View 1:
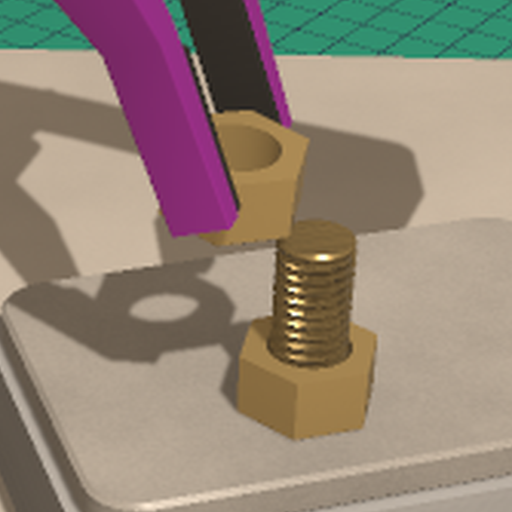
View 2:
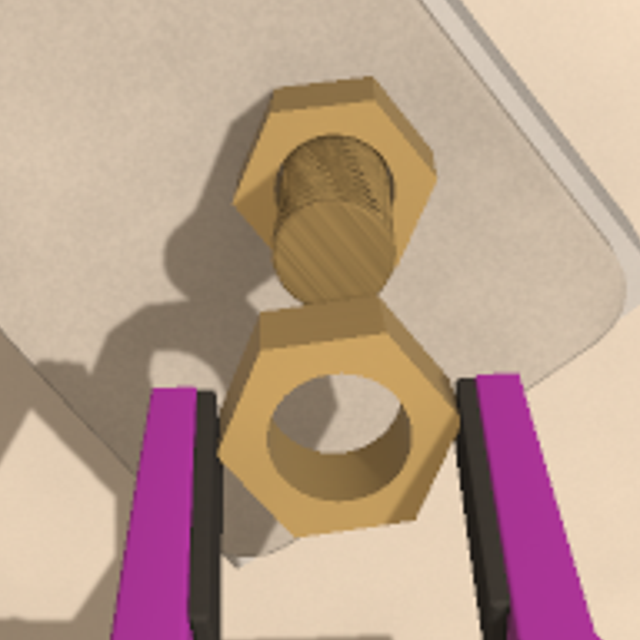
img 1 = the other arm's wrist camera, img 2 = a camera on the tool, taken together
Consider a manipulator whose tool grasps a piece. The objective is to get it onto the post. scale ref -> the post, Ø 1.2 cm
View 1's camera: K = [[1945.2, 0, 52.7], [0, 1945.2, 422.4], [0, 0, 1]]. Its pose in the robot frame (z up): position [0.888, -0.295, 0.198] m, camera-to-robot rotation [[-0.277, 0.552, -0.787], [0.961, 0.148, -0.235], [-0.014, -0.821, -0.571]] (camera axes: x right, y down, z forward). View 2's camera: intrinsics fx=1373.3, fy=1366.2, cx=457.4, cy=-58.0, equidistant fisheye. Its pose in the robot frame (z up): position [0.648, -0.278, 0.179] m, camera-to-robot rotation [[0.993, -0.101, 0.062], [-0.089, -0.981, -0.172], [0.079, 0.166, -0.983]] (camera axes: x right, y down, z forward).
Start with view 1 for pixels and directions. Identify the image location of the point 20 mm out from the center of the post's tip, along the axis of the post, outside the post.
(326, 111)
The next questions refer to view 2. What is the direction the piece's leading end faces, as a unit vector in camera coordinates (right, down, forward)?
[-0.13, -0.09, 0.99]
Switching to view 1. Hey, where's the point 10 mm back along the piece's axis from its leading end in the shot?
(236, 148)
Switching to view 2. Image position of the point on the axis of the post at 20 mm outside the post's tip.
(331, 352)
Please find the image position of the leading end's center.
(334, 393)
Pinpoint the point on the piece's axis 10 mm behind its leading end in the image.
(339, 438)
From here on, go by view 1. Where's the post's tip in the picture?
(317, 237)
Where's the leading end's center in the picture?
(230, 207)
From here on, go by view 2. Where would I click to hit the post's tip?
(333, 258)
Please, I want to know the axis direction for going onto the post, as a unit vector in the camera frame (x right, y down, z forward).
[-0.08, -0.17, 0.98]
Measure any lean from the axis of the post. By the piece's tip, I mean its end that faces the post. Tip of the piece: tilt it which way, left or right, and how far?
3° to the right
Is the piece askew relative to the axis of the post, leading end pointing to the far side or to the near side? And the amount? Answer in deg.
5 deg to the far side
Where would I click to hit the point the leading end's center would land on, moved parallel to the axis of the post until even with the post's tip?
(334, 382)
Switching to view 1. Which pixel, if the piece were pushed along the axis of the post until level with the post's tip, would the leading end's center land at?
(229, 221)
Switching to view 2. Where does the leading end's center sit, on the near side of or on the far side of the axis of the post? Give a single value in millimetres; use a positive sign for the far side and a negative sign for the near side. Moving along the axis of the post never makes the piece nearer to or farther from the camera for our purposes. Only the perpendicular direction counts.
+13
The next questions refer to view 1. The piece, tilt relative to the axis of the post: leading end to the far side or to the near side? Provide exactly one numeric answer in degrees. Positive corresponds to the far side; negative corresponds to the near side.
+4
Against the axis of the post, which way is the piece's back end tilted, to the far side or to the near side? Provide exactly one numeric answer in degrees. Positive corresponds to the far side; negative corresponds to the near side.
-4
